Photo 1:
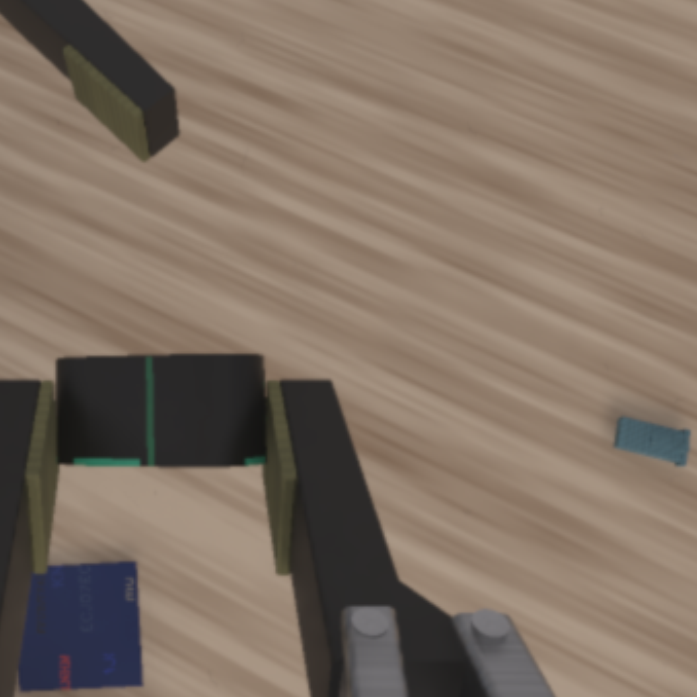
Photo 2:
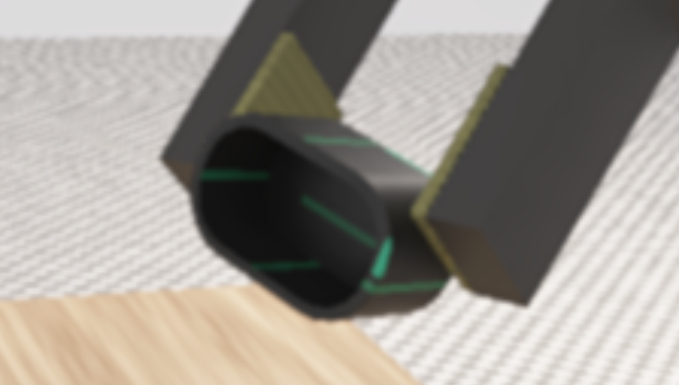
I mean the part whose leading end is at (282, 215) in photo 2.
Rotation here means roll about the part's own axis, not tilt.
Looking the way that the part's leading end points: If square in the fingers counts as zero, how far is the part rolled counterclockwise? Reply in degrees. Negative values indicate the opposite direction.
17
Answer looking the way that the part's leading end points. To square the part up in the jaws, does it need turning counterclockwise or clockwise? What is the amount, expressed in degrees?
17 deg clockwise
